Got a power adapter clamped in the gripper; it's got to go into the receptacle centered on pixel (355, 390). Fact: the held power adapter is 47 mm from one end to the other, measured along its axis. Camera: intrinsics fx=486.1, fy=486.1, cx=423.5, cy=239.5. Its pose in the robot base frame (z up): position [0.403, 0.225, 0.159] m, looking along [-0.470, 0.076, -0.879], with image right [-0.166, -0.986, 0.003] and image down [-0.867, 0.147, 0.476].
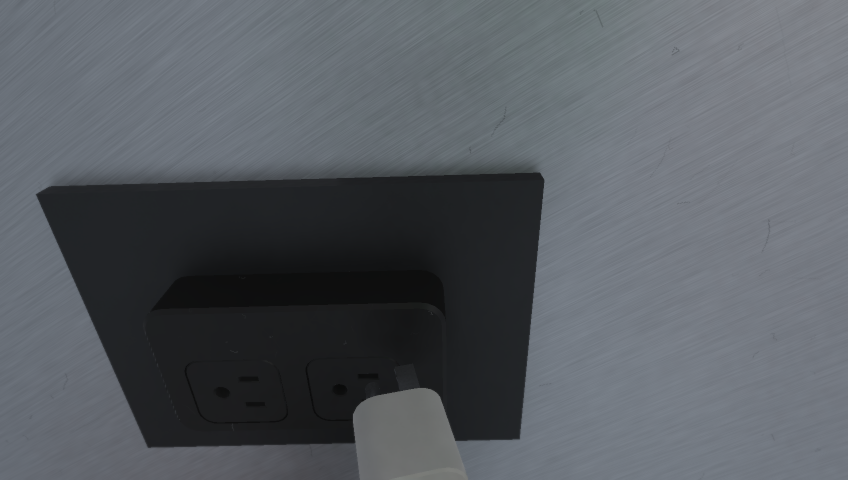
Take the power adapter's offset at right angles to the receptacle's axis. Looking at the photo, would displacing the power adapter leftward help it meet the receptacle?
Yes

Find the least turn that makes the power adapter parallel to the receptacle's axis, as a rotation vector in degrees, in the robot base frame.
[-13, 0, 0]
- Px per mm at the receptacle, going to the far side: 2.0

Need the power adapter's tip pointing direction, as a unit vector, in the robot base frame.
[0.00, 0.22, -0.98]
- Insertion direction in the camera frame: [0.00, -0.48, 0.88]

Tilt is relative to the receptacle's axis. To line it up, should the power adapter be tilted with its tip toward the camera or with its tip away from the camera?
Tilt it 4° with its tip toward the camera.
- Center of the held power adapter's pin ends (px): (389, 383)
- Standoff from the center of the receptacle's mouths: 9.9 mm

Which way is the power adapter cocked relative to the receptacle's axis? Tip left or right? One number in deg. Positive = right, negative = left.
-12

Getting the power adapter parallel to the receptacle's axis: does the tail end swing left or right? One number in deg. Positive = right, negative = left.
-12

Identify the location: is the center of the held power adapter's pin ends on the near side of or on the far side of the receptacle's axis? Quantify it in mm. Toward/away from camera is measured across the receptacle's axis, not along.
14.8 mm to the near side

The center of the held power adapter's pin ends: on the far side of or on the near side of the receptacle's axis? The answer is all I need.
Near side
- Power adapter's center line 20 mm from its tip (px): (399, 429)

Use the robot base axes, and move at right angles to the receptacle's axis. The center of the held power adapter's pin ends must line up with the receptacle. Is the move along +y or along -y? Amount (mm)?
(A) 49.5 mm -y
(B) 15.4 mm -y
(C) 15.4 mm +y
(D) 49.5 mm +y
C
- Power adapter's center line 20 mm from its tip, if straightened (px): (385, 432)
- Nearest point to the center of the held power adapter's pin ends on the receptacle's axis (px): (352, 411)
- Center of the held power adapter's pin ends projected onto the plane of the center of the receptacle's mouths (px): (391, 362)
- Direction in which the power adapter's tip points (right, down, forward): [-0.22, -0.44, 0.87]
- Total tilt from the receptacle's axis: 13 degrees
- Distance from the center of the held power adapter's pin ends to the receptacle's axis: 18.8 mm
